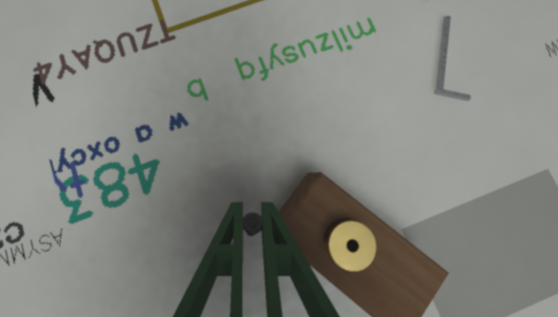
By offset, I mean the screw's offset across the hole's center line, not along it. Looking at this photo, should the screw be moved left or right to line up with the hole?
It should be moved right.
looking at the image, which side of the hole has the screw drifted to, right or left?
left
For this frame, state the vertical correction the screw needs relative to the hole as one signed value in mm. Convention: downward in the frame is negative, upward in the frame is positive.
-6.9 mm
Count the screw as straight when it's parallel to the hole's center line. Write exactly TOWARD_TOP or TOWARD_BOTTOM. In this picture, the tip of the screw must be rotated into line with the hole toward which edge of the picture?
TOWARD_TOP
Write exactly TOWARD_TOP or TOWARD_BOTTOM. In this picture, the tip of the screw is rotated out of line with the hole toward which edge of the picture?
TOWARD_BOTTOM
